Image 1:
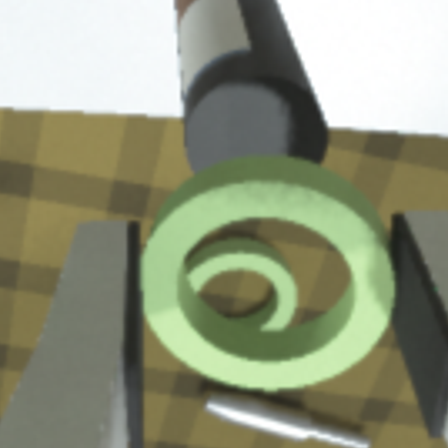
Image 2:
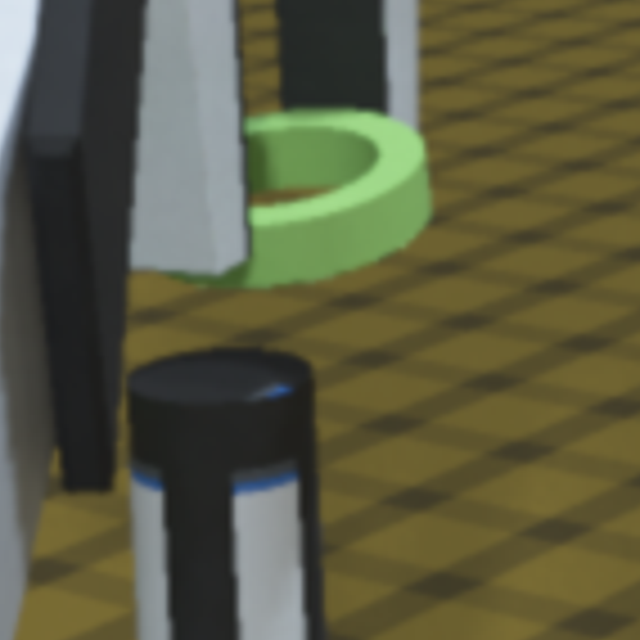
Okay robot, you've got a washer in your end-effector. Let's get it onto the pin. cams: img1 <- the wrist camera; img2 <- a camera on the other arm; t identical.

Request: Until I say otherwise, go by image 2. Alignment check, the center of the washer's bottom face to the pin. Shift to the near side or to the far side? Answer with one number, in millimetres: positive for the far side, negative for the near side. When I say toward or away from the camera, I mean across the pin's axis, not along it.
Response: +3.3
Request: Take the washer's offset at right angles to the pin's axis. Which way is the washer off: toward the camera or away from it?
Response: Toward the camera, 3.3 mm.
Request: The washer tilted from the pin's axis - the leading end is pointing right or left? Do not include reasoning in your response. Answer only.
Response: right
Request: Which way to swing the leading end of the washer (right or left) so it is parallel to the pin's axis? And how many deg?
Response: left, 5°
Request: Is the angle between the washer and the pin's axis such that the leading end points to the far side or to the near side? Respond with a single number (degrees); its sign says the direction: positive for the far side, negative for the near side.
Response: +8
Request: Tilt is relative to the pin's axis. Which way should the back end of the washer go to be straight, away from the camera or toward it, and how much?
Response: Away from the camera, 8 degrees.
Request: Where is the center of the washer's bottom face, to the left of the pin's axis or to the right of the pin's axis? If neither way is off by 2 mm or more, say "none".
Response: right
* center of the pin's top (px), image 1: (257, 141)
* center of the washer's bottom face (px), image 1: (268, 261)
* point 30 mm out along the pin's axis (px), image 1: (294, 312)
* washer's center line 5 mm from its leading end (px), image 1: (266, 291)
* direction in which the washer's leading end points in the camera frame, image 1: [0.14, -0.53, 0.84]
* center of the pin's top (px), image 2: (219, 374)
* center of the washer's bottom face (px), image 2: (284, 227)
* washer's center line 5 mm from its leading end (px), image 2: (277, 170)
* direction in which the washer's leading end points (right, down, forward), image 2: [0.12, 0.97, 0.21]
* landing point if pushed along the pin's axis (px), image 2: (292, 381)
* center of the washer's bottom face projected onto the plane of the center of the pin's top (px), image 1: (256, 195)
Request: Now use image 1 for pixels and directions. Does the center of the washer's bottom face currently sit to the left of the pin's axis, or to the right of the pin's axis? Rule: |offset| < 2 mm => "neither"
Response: neither
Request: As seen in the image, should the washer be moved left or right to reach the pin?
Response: Right
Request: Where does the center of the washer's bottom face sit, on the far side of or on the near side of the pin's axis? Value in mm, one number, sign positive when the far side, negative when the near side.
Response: +6.7
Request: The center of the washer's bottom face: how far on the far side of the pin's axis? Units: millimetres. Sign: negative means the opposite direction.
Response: +6.7
